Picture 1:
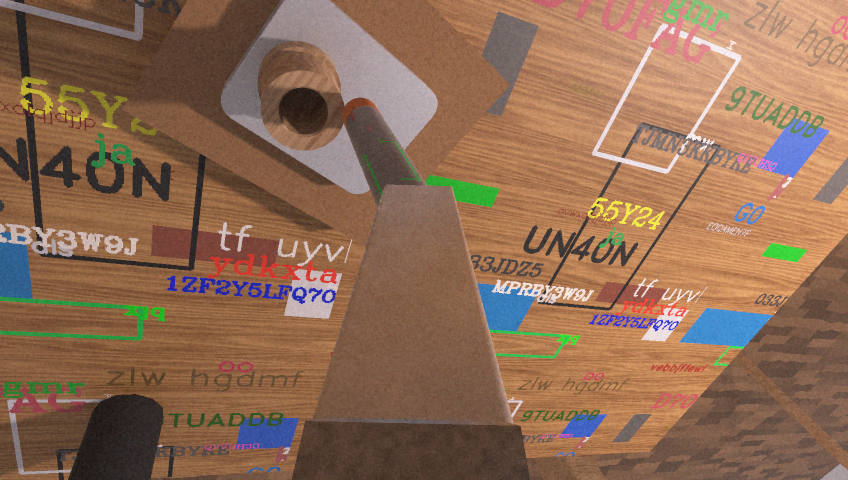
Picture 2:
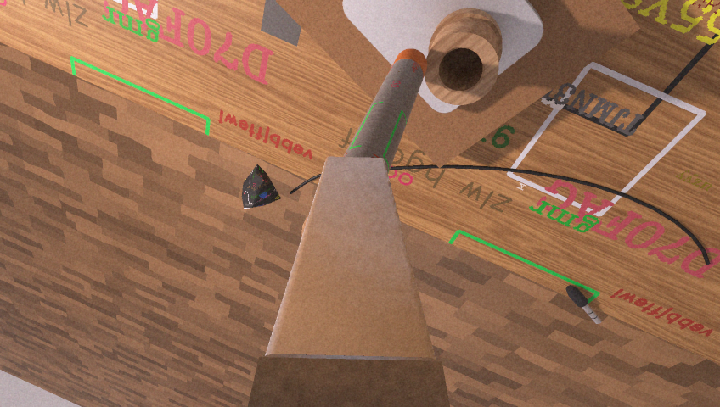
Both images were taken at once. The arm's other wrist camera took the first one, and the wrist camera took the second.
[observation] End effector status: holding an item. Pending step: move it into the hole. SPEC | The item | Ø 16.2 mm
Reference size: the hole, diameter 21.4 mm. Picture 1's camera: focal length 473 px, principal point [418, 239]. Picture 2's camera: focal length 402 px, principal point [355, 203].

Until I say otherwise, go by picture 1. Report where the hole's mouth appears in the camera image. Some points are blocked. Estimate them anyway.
[303, 112]

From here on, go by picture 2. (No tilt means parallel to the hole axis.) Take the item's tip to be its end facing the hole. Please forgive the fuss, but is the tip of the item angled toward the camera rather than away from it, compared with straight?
Yes

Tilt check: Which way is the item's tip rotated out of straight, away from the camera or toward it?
The tip is rotated 4° toward the camera.

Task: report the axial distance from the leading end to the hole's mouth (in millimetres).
4 mm

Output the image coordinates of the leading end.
[411, 64]

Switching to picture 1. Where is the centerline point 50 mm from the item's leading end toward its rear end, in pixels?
[380, 154]

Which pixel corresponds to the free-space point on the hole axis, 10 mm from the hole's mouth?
[305, 120]

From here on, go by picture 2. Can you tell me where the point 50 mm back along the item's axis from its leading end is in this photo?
[390, 110]

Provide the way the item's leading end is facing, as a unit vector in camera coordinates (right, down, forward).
[0.27, -0.63, 0.73]

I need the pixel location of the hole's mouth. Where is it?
[460, 70]

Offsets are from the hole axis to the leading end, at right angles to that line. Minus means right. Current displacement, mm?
24 mm

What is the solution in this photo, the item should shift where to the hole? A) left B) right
B

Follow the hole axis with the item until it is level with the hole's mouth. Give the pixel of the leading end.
[412, 62]

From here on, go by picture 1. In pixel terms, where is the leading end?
[360, 115]

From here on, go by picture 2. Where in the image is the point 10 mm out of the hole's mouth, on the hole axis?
[458, 77]

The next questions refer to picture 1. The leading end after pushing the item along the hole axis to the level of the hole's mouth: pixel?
[358, 112]

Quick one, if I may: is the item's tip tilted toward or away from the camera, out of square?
Away

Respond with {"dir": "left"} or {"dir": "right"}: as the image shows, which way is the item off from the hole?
{"dir": "right"}

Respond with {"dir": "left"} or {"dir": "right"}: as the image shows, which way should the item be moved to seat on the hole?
{"dir": "left"}
